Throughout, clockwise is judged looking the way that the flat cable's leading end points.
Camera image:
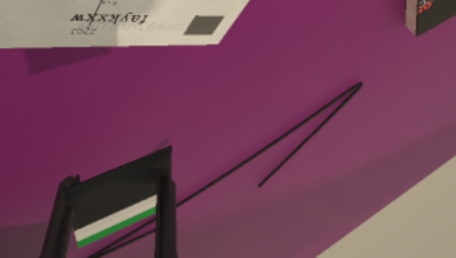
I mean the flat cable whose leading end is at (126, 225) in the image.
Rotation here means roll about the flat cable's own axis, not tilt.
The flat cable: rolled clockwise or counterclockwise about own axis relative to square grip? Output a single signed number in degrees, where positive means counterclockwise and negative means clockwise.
22
